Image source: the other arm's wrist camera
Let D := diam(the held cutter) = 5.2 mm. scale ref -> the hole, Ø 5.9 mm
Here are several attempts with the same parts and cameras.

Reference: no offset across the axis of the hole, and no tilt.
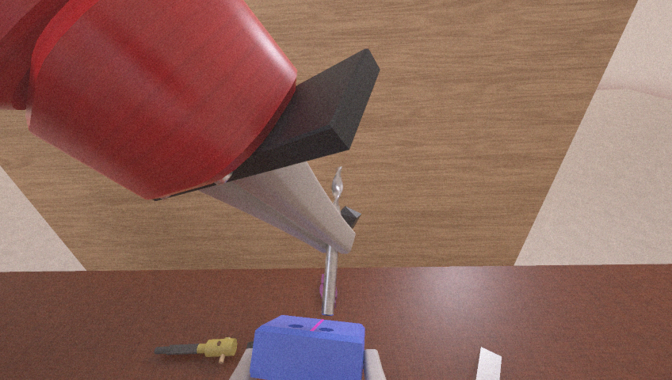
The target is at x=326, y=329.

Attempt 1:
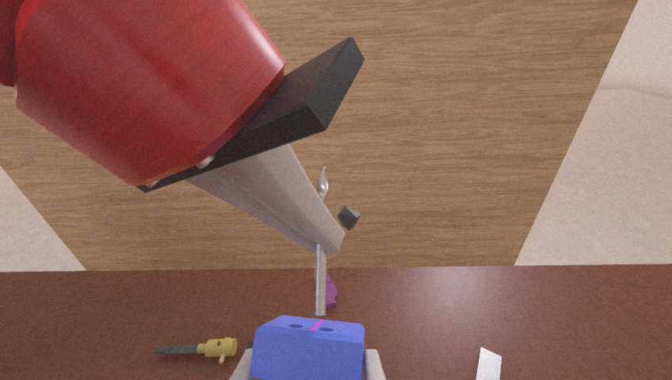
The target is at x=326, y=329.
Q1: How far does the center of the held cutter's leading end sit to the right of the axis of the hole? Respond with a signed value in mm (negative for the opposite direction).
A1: -3.0
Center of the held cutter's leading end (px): x=319, y=315
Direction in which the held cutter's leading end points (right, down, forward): [-0.01, 0.95, -0.31]

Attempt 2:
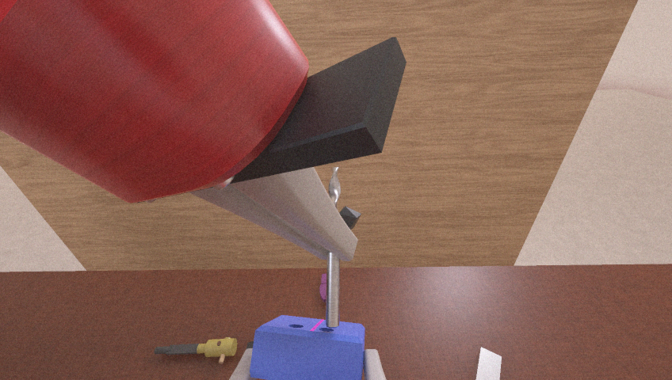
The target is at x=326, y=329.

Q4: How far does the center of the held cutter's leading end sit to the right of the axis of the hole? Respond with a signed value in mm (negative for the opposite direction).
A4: 2.2
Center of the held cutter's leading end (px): x=332, y=326
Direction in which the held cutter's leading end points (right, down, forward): [-0.01, 0.98, -0.18]

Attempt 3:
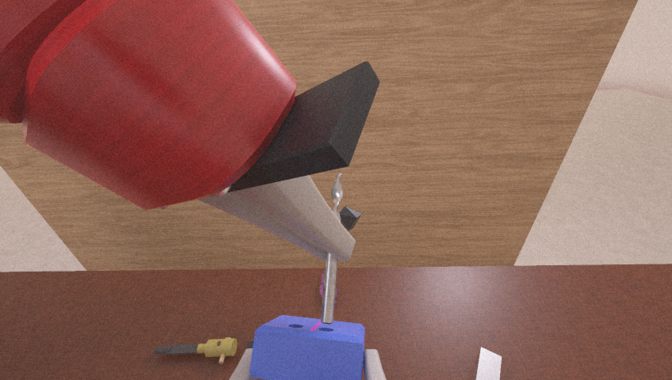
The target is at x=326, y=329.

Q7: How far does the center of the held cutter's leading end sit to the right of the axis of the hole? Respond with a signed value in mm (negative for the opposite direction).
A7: 0.1
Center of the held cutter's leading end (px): x=326, y=322
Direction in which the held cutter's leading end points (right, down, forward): [-0.08, 0.96, -0.27]

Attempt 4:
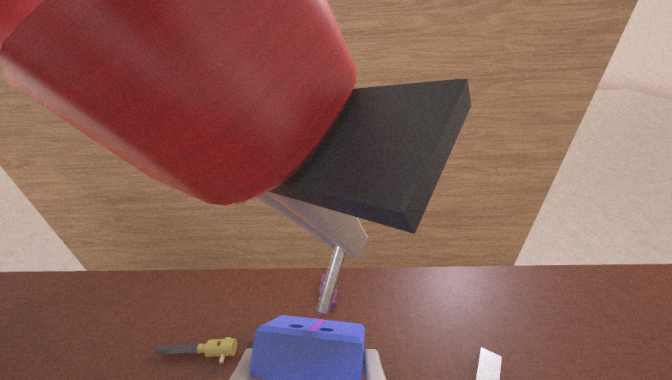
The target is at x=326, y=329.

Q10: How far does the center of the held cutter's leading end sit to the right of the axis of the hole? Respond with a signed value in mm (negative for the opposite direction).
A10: -2.2
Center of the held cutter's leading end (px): x=322, y=311
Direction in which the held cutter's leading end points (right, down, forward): [-0.29, 0.96, -0.08]

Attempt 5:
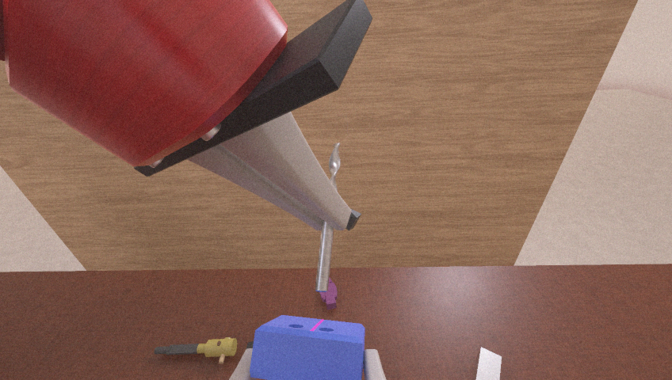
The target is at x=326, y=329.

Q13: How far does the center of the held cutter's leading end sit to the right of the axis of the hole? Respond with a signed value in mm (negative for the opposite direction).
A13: -3.1
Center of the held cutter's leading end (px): x=321, y=291
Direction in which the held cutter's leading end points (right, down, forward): [-0.10, 0.97, -0.22]

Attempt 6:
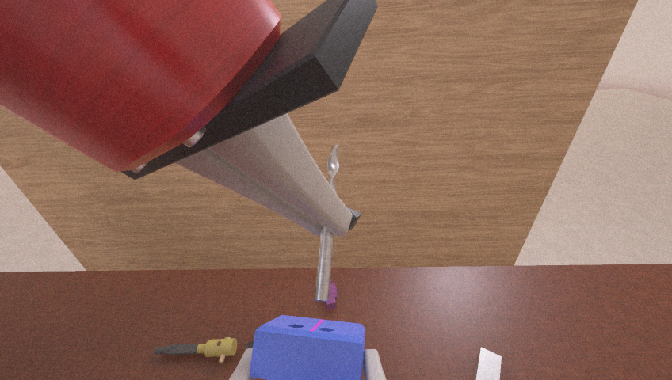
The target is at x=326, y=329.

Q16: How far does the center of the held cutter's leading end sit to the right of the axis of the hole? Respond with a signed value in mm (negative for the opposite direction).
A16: -2.7
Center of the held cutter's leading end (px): x=321, y=301
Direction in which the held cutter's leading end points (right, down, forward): [-0.08, 0.95, -0.29]

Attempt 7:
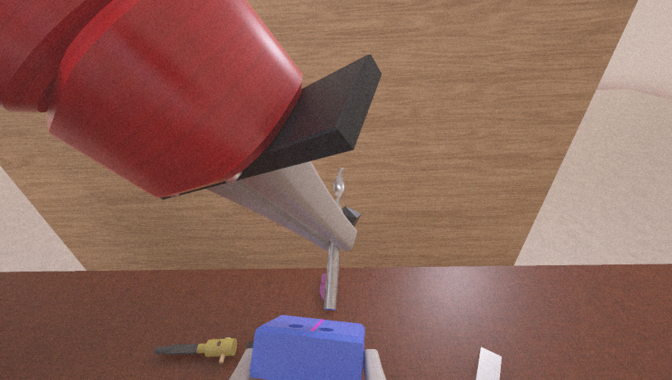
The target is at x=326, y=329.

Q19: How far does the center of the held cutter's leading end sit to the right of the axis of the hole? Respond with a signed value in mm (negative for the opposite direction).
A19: 0.8
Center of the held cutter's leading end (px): x=329, y=309
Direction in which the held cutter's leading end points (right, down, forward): [-0.07, 0.94, -0.34]
